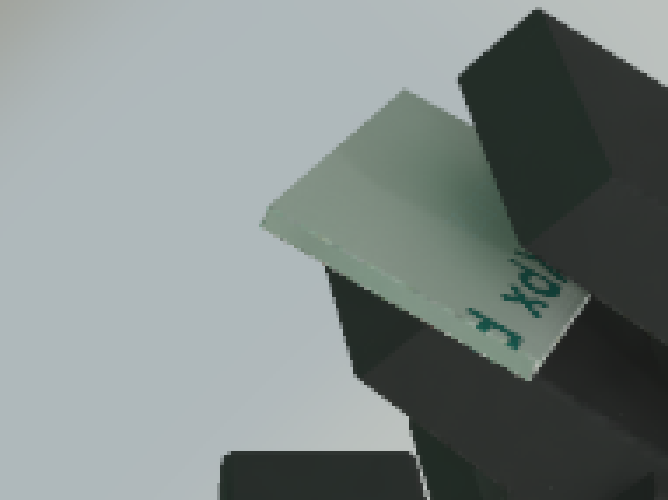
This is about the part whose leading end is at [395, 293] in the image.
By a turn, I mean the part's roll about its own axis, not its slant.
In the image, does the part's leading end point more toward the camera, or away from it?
Toward
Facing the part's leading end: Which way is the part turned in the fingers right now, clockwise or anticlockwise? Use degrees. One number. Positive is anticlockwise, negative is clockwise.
21.9
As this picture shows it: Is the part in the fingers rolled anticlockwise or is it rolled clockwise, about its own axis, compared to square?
Anticlockwise
